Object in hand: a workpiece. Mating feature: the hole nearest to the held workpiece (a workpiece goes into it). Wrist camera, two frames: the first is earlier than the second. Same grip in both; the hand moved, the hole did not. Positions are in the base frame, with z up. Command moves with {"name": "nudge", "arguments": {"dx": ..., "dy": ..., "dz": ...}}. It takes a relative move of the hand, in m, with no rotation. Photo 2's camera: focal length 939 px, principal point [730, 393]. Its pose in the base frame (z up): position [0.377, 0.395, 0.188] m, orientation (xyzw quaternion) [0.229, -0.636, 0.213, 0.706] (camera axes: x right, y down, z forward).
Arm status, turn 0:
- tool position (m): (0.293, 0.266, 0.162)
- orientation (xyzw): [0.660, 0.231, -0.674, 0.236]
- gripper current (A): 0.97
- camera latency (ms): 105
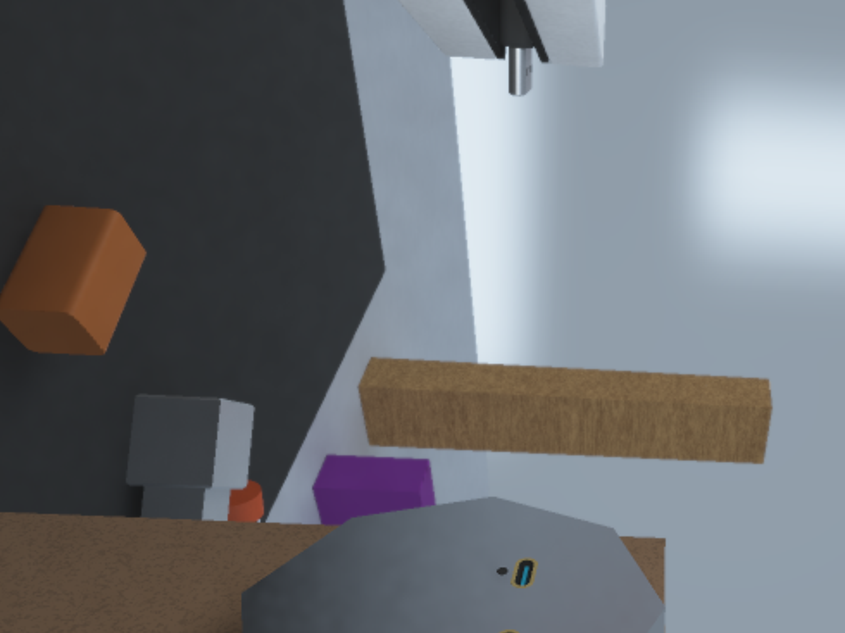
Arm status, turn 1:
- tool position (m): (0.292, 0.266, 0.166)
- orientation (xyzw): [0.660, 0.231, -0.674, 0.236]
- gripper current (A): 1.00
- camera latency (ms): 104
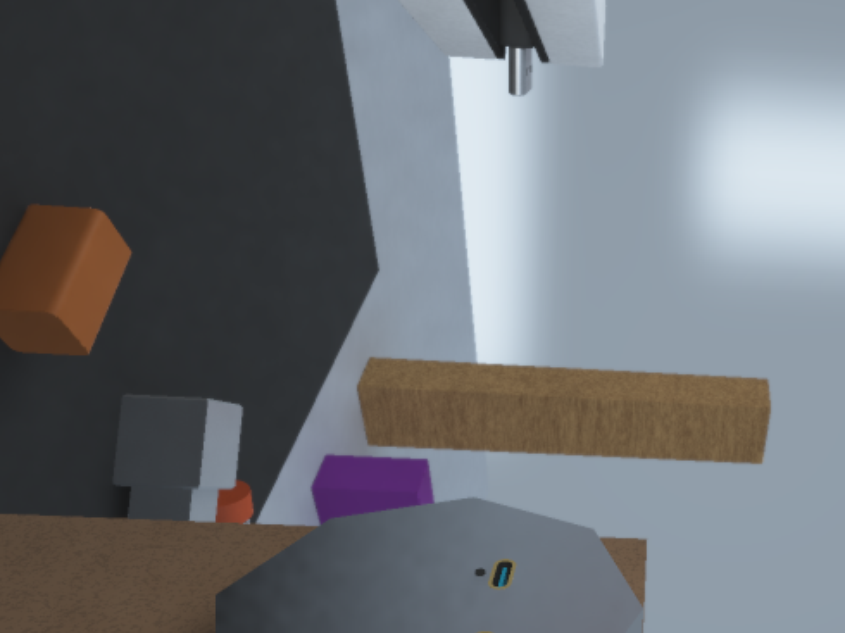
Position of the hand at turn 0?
(0.293, 0.266, 0.162)

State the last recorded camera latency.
104 ms
